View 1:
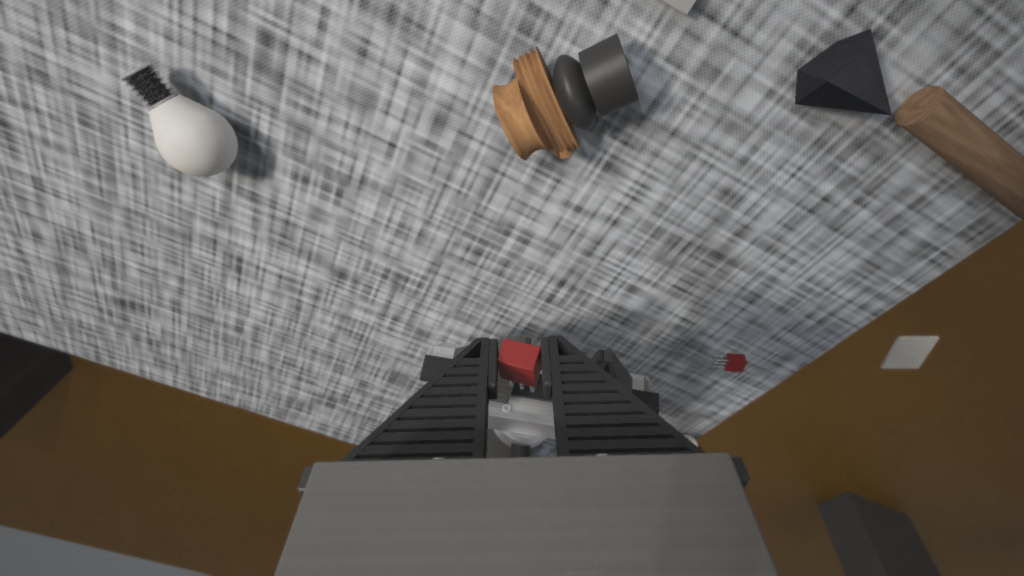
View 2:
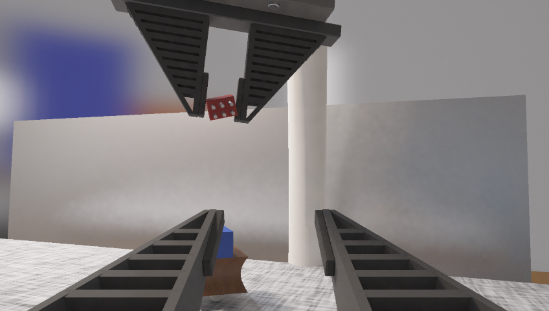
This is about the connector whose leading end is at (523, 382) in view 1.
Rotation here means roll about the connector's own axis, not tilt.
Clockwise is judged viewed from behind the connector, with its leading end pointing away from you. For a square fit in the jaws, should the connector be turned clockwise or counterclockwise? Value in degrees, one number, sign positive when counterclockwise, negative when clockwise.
18.2
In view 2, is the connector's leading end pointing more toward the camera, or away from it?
toward
